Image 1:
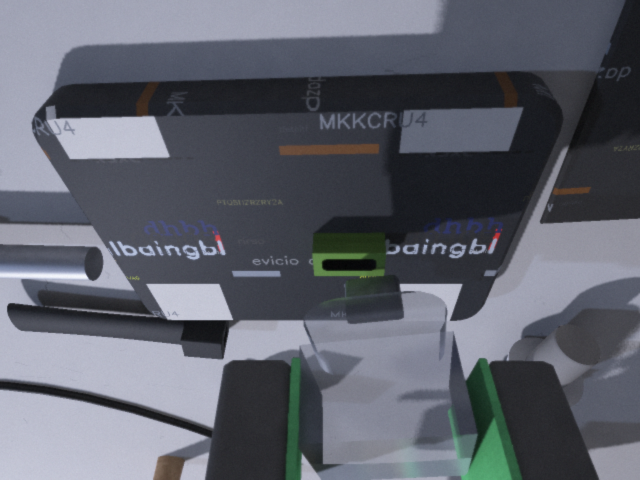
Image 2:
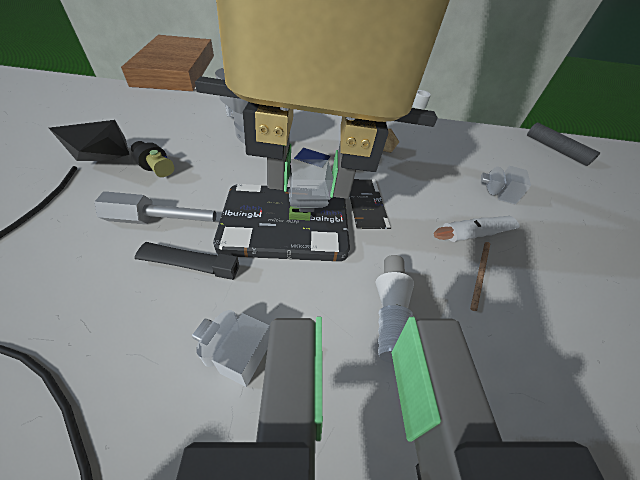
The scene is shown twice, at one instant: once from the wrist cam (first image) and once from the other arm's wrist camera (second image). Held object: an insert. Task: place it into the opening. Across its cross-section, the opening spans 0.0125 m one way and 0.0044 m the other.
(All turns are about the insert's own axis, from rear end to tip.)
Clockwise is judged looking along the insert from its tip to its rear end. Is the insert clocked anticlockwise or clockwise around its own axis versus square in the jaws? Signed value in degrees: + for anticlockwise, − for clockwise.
-11

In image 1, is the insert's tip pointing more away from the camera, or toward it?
away
